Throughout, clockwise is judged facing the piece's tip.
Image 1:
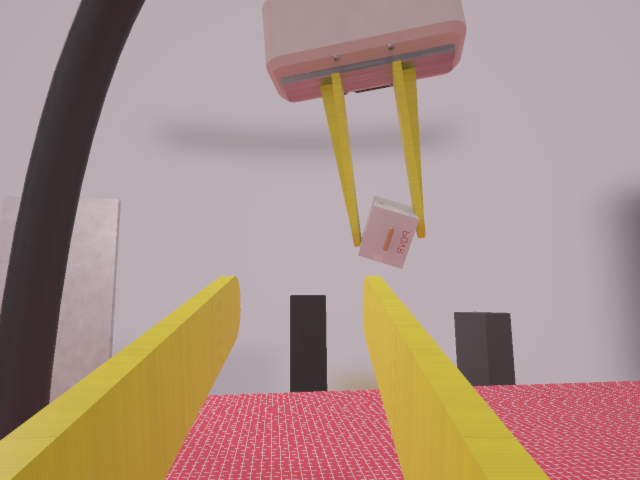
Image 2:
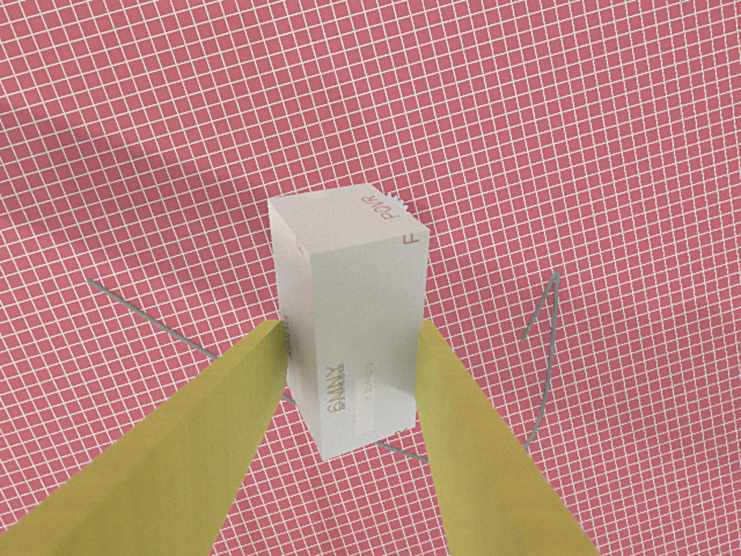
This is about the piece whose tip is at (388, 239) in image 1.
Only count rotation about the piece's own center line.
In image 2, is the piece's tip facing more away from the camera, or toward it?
Away
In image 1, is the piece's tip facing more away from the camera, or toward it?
Toward
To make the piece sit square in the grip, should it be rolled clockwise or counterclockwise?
Counterclockwise
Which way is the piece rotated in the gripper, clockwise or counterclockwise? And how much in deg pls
25 deg clockwise
